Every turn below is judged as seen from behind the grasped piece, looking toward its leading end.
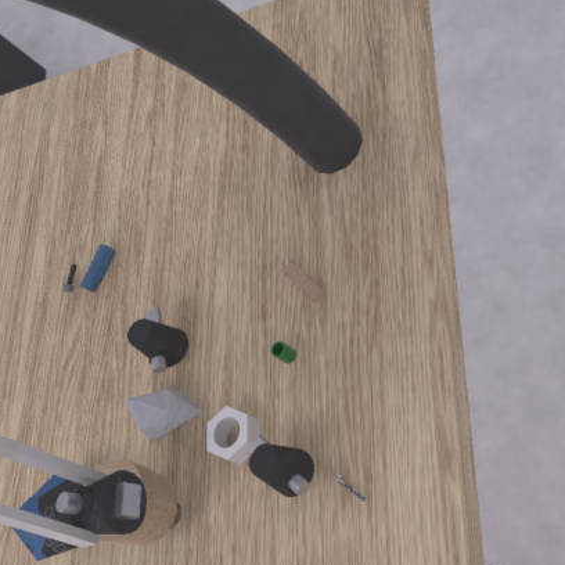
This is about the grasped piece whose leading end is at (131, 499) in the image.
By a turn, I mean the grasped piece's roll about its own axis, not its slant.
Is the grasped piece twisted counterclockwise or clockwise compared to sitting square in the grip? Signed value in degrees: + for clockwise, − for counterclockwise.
+8
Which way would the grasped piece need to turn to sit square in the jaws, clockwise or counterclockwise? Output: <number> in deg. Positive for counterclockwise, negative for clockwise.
+8
